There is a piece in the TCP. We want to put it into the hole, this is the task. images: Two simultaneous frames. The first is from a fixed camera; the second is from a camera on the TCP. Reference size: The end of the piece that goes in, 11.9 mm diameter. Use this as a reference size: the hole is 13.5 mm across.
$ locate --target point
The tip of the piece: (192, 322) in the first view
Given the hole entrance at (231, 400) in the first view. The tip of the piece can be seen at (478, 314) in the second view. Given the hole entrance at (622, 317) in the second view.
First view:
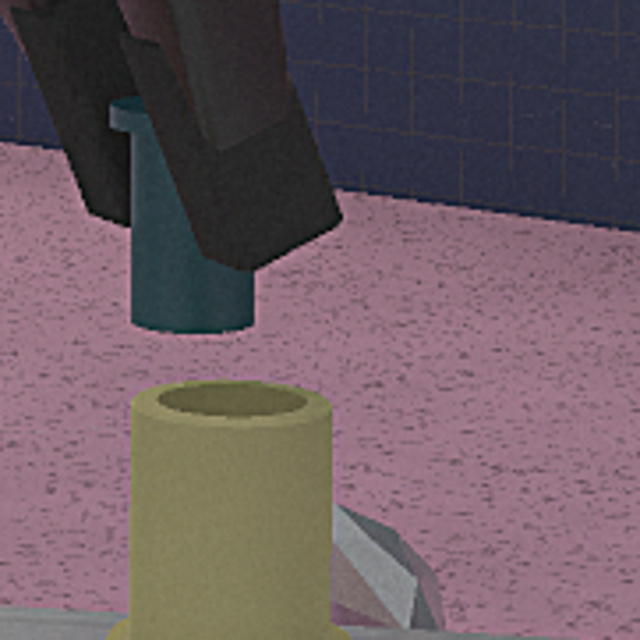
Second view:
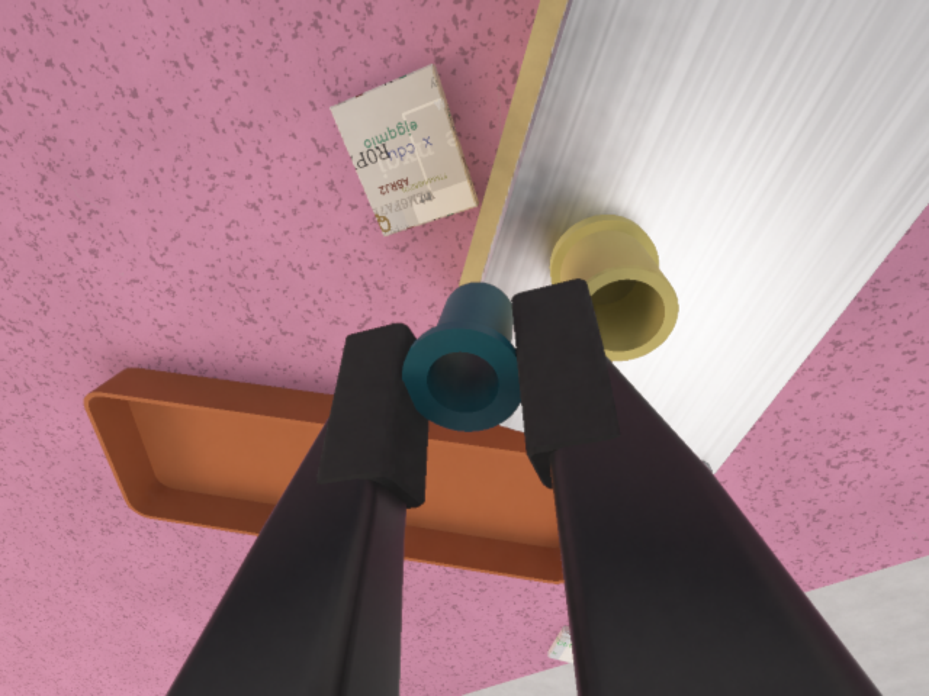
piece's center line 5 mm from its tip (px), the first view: (193, 270)
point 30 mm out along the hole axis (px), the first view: (234, 65)
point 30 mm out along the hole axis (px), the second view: (671, 432)
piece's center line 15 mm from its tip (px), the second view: (468, 359)
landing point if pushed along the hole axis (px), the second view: (479, 309)
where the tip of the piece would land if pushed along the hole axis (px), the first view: (192, 344)
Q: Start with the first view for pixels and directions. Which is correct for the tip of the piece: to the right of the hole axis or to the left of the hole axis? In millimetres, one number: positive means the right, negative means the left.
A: -3.7
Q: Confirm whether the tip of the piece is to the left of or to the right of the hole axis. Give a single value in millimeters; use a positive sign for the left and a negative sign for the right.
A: 3.7
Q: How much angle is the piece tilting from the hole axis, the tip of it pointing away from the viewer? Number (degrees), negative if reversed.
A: 0
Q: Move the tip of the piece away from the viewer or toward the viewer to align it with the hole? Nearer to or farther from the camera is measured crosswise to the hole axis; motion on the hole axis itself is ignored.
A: toward
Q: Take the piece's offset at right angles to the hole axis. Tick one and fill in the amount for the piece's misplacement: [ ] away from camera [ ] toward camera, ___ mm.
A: Away from camera, 23.9 mm
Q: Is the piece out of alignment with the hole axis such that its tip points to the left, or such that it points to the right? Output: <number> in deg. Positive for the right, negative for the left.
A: 0
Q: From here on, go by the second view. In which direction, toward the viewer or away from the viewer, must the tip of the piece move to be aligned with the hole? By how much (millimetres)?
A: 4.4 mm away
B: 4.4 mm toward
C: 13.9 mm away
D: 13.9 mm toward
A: A
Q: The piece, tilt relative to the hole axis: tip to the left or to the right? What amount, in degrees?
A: 0°
